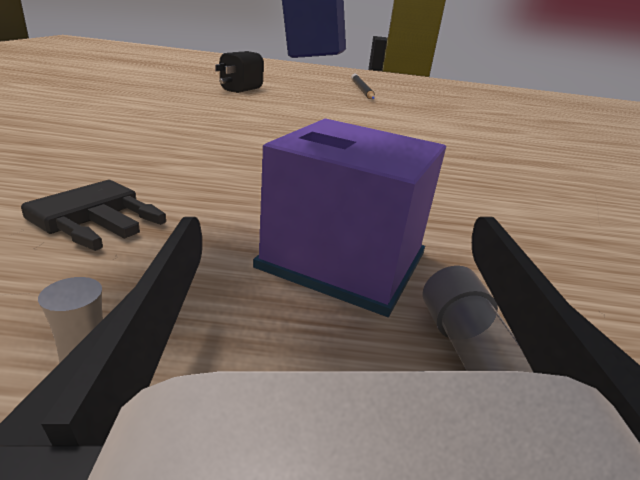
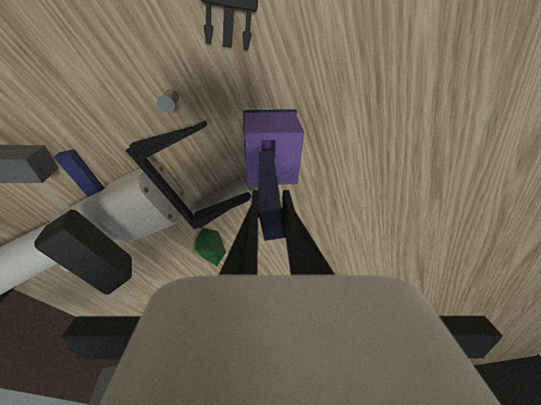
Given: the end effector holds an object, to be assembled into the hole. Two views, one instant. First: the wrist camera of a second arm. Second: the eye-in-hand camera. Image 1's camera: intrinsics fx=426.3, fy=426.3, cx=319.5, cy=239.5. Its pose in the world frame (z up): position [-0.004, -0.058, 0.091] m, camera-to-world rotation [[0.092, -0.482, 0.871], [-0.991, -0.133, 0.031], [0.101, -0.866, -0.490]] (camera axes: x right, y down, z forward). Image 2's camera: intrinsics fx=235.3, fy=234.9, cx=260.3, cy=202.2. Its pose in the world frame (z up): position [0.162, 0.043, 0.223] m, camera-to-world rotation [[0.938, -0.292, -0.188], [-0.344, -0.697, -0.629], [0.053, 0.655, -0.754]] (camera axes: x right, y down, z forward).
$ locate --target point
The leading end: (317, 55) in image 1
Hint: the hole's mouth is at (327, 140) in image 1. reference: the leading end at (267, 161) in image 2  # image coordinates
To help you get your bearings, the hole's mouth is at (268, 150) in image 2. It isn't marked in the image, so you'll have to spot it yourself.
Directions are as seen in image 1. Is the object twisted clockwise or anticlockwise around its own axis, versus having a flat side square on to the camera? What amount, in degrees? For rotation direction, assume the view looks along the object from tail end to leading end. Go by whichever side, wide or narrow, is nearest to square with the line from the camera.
16° clockwise
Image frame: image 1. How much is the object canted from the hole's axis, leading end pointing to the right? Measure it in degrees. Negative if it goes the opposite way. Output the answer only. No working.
+11
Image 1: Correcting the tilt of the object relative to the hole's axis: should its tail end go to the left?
No
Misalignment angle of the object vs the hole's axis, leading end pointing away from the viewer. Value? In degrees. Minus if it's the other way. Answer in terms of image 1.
-2
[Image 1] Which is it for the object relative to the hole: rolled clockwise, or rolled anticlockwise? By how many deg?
11° anticlockwise
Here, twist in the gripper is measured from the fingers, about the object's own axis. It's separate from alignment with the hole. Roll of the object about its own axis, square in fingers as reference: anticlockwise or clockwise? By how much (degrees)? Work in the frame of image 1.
11° anticlockwise
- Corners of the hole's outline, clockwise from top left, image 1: (297, 138), (312, 131), (357, 141), (344, 149)
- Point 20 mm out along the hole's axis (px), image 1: (334, 80)
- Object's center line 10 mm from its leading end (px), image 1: (314, 20)
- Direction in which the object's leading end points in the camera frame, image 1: [0.09, 0.88, 0.46]
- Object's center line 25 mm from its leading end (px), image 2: (268, 175)
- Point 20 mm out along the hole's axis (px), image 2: (270, 162)
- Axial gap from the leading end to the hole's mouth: 26.9 mm
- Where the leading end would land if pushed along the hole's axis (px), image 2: (265, 144)
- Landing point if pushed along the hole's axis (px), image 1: (310, 138)
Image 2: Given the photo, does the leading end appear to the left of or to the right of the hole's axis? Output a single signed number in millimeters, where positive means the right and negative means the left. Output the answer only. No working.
-1.9
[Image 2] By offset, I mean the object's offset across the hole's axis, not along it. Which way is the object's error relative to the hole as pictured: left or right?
Left
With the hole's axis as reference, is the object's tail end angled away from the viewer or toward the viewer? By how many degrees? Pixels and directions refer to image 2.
11° toward
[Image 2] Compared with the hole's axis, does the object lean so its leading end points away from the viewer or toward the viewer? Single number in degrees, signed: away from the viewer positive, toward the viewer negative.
+11
